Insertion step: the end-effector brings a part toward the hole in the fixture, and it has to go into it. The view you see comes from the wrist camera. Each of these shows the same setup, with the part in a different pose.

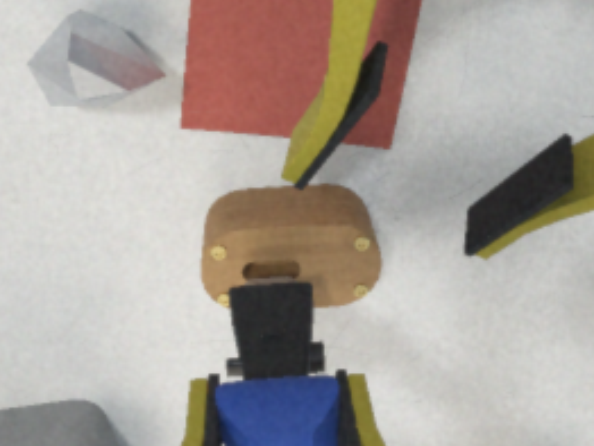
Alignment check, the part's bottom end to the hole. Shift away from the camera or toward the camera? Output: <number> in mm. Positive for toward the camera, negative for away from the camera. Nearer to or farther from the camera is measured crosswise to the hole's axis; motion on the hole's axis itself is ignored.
0
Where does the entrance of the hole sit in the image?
(271, 271)
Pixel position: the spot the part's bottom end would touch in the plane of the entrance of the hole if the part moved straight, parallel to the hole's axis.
(269, 271)

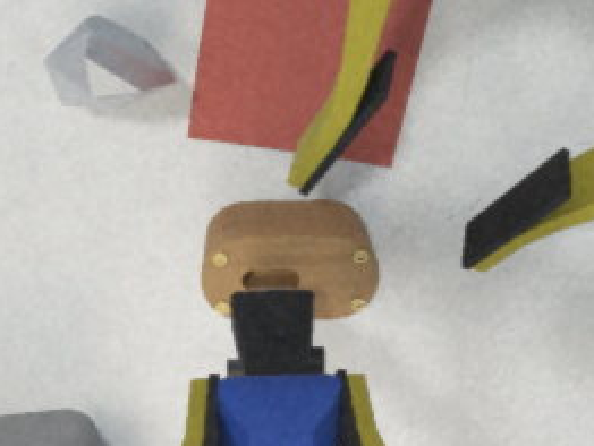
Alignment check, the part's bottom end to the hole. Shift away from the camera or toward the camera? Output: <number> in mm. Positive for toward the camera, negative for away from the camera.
0
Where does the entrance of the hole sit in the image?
(270, 280)
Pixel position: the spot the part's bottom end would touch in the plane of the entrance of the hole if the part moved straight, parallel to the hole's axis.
(270, 280)

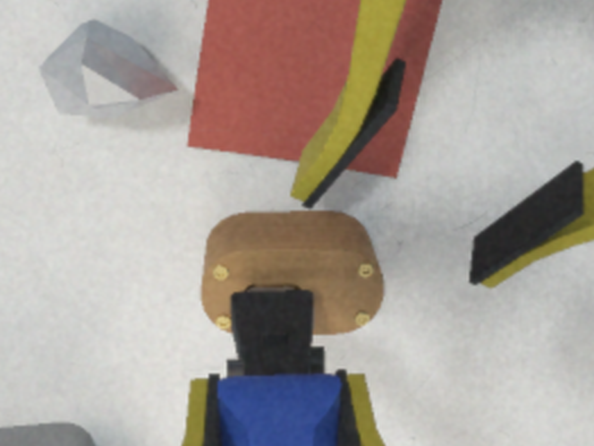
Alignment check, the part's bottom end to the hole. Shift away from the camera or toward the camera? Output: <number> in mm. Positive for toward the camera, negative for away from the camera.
0
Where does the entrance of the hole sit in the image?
(272, 294)
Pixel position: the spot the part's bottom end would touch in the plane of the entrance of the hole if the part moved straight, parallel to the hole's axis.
(271, 293)

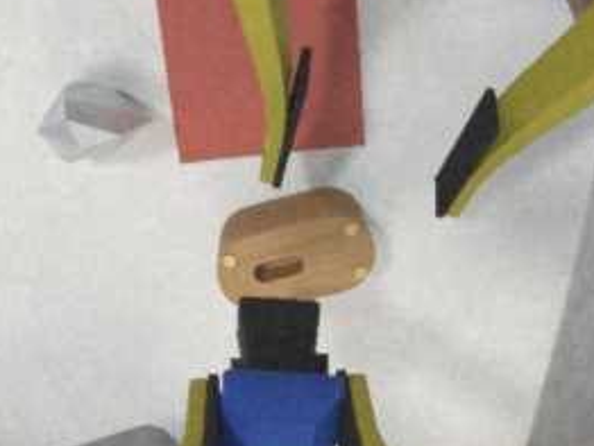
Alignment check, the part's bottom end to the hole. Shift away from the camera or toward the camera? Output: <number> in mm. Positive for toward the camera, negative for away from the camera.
-4
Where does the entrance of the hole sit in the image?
(278, 269)
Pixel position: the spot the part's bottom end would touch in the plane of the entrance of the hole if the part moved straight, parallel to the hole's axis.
(275, 256)
